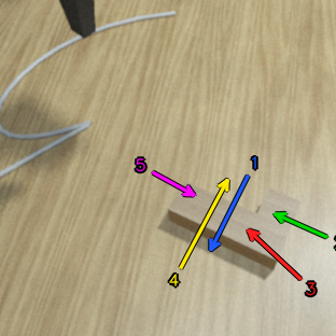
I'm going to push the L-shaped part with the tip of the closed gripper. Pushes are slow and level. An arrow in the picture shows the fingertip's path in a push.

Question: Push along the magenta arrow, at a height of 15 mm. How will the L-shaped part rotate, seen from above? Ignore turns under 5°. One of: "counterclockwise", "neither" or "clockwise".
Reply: neither

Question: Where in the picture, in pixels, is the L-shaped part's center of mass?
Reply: (238, 222)

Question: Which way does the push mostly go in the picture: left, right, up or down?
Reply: right
